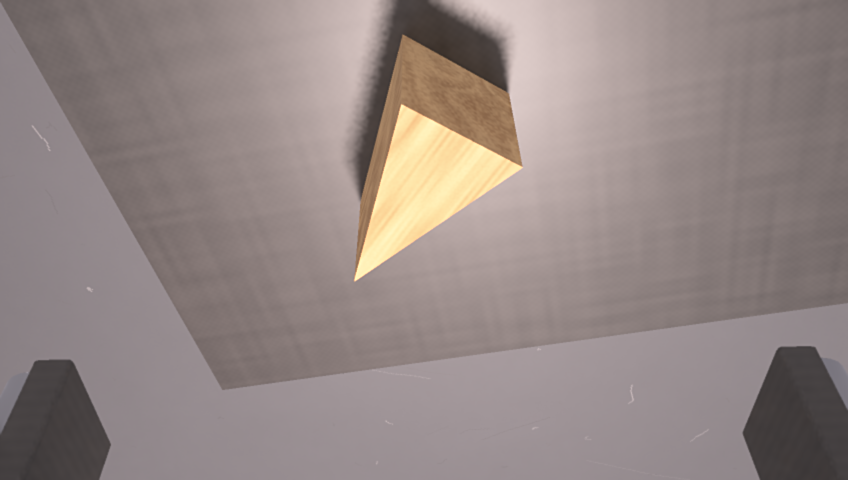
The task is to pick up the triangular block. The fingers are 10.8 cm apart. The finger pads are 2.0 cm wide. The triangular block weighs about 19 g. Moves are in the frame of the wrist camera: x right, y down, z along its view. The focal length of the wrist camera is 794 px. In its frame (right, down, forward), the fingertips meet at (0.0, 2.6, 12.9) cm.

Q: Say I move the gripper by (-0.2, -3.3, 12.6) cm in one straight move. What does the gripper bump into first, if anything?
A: The table
